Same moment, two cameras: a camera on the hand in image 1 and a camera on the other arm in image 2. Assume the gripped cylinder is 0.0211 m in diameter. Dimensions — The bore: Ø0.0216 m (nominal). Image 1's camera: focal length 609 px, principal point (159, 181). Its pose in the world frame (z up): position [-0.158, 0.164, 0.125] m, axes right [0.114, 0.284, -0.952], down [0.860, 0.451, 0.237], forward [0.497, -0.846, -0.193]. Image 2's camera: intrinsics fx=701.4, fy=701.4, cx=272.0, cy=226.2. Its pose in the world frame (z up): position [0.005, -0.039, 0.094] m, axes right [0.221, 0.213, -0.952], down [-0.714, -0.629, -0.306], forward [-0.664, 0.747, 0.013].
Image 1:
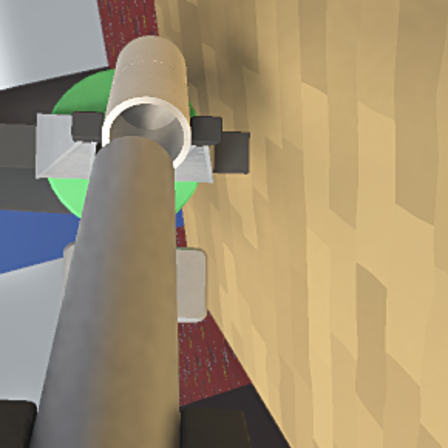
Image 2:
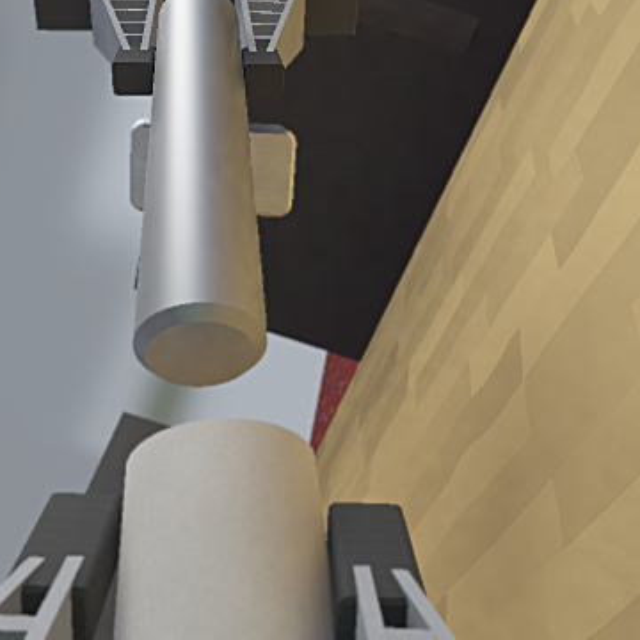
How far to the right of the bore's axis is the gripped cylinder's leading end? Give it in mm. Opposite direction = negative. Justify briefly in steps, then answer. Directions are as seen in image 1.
Tip at (133, 169), bore at (146, 138)
Gap along the axis ≈ 18.7 mm
Pushed straight in, it lands at (136, 137)
Its miss has a component of 9.7 px to the left
Scale that way ≈ 3.52 px/mm
Offset = 9.7 / 3.52 = 2.8 mm
Answer: -2.8
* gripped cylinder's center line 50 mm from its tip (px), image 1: (120, 298)
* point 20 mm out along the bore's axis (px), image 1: (144, 172)
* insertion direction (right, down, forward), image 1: [0.01, -0.50, 0.87]
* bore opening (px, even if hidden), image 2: (221, 468)
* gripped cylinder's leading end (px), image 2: (200, 356)
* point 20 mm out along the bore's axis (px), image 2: (218, 348)
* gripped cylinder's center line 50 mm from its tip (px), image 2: (199, 156)
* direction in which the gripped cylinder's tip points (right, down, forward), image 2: [0.08, 0.69, -0.72]
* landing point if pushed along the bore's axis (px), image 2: (201, 469)
